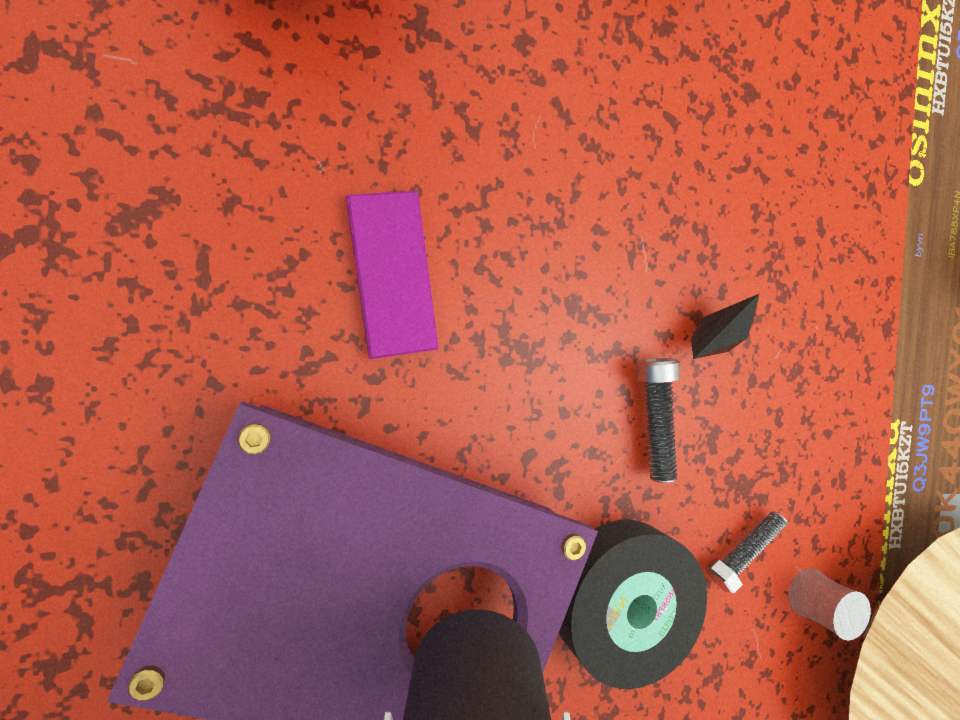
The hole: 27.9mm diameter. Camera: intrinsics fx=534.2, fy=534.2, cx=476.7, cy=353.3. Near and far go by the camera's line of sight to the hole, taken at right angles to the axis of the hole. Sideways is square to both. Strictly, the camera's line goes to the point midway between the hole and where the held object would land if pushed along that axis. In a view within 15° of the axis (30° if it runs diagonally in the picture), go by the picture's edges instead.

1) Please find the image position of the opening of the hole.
[465, 627]
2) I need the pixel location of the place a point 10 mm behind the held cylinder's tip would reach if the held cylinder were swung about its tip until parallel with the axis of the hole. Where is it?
[492, 702]
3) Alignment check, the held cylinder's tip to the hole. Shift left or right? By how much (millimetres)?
right, 2.0 mm
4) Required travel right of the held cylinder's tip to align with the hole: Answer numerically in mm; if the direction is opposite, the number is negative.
2.0
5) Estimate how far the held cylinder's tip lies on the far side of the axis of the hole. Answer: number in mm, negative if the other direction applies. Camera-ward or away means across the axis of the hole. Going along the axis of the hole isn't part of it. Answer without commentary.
1.6
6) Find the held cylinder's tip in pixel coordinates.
[477, 671]
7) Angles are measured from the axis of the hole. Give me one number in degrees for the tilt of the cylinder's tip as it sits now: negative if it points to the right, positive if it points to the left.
-16°
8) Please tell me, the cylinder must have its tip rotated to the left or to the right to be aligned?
To the left.
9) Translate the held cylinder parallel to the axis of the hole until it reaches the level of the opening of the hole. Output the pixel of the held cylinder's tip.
[461, 637]
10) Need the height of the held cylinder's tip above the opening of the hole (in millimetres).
13.0 mm
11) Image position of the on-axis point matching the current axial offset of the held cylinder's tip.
[482, 660]
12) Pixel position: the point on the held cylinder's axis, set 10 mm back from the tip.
[477, 704]
